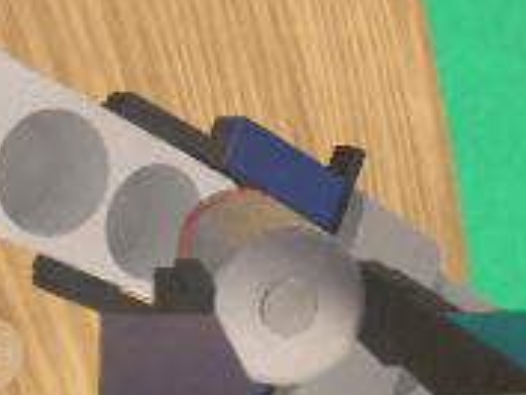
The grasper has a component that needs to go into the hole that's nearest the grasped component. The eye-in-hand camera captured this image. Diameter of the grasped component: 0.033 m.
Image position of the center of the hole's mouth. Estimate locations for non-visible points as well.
(156, 223)
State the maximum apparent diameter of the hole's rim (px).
119
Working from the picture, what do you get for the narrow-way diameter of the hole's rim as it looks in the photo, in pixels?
96
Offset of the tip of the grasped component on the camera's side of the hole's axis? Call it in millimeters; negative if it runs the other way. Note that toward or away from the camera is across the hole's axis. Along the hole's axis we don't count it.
-4
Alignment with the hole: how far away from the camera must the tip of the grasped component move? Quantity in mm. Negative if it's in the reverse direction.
-4
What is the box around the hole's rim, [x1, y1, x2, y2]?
[105, 163, 203, 281]
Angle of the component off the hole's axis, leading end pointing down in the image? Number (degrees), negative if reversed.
-8
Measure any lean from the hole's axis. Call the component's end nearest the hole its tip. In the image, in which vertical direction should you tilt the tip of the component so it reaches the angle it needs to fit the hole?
Down
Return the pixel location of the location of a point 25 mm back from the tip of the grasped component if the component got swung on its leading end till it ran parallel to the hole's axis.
(302, 266)
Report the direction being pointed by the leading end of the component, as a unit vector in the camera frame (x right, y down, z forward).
[0.00, -0.14, 0.99]
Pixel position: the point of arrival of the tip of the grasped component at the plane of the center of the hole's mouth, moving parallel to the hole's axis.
(165, 228)
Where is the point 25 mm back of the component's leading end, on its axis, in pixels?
(254, 268)
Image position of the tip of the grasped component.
(237, 248)
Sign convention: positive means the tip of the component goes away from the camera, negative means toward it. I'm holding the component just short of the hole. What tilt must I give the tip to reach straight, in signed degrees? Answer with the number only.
-30
